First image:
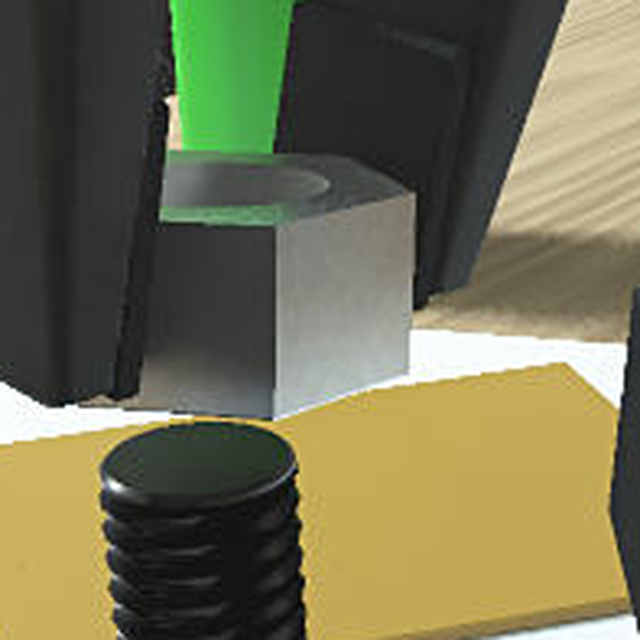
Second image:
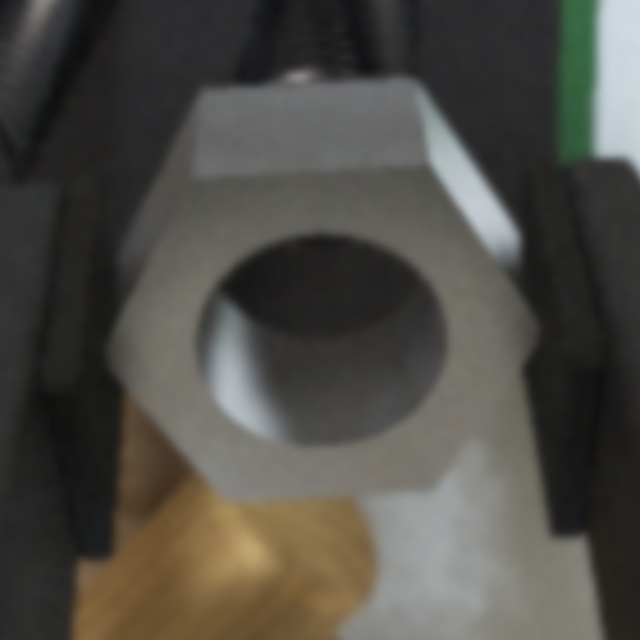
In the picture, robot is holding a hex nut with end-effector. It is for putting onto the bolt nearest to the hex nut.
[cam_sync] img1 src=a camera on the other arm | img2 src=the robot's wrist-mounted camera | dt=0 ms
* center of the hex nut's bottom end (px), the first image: [215, 363]
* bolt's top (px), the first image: [196, 456]
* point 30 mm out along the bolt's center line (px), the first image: [164, 68]
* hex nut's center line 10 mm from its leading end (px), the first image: [214, 232]
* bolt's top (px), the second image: [315, 165]
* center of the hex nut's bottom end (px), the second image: [317, 242]
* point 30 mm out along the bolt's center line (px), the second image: [281, 389]
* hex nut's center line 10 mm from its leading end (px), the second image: [320, 315]
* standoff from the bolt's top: 8 mm
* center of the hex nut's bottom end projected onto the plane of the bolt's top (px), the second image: [324, 192]
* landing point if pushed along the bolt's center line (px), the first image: [223, 460]
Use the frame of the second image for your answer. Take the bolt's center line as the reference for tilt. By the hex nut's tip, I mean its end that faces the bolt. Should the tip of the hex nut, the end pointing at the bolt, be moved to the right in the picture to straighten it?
Yes
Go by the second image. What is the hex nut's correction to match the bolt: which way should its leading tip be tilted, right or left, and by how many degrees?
Right, 5.2 degrees
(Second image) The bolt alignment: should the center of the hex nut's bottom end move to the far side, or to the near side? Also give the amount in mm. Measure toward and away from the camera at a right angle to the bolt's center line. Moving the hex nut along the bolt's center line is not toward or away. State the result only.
near side, 2 mm
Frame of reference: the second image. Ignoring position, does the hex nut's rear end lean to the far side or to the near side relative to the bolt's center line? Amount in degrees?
near side, 0.7 deg
